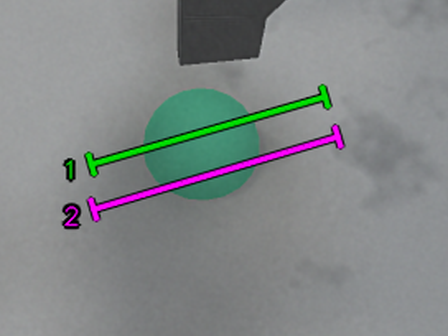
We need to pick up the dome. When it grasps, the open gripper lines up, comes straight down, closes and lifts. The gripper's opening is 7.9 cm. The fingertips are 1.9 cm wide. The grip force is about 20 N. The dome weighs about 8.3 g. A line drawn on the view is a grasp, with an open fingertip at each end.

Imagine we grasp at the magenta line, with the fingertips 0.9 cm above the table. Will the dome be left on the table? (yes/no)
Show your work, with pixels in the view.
Open fingertips: (93, 209) and (337, 136)
Way in: clear.
The fingers overlap it by 0.9 cm from their tips.
They meet a corner or a slope.
That's too steep for friction to hold.
Answer: yes
